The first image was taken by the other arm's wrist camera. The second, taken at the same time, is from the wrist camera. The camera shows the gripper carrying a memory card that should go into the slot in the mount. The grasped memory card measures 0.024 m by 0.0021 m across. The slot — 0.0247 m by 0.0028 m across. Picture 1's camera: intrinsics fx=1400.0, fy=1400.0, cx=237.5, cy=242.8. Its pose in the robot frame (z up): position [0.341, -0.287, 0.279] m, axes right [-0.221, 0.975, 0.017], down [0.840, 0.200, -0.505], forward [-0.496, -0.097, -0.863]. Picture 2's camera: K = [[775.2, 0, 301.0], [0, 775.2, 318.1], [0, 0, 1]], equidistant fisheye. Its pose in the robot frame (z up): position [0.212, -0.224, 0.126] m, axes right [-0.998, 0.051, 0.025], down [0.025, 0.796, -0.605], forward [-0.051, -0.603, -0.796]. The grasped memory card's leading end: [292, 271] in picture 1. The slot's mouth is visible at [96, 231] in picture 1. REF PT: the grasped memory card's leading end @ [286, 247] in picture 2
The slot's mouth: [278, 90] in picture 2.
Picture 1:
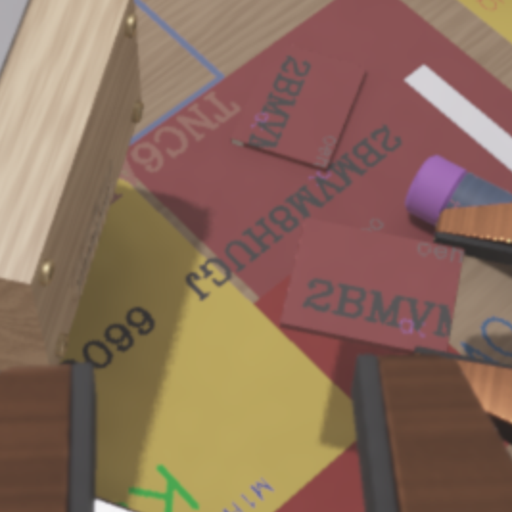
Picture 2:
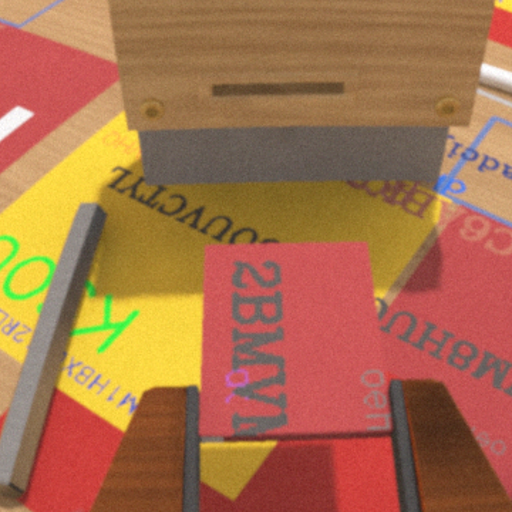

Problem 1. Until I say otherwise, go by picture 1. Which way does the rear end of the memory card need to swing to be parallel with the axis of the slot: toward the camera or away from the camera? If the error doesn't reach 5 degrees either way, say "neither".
neither
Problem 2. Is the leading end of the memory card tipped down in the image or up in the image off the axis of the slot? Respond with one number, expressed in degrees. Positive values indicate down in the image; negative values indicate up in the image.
0
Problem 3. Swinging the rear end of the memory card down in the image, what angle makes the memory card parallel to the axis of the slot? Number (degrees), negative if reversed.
0
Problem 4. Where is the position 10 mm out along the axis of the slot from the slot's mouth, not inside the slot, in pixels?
[145, 241]
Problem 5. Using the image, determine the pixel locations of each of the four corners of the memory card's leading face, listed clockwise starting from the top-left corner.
[304, 217], [304, 222], [279, 327], [279, 322]
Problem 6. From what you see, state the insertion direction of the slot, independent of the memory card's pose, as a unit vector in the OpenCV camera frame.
[-0.98, -0.20, 0.10]
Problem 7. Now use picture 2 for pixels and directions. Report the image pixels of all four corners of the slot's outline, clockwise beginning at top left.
[211, 86], [345, 84], [344, 96], [211, 98]
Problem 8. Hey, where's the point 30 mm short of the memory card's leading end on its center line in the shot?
[295, 423]
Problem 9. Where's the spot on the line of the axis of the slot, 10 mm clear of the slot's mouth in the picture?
[280, 123]
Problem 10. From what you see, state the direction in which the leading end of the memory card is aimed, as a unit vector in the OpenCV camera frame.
[-0.05, -0.79, 0.60]
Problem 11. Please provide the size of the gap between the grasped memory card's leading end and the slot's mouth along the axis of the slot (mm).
39.5 mm
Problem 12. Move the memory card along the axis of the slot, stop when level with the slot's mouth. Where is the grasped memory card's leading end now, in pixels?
[278, 90]
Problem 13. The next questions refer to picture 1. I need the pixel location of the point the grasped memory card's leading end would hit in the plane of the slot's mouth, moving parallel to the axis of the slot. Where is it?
[96, 231]
